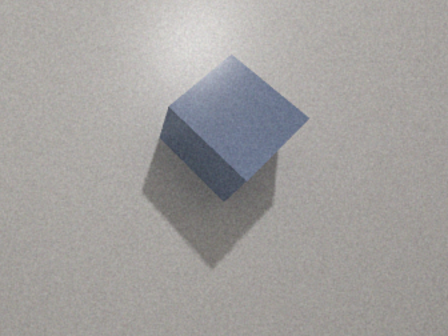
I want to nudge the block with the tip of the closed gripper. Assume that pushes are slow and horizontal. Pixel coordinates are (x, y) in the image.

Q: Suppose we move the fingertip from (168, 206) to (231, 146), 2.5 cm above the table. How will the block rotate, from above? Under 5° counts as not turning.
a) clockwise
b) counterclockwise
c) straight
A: b
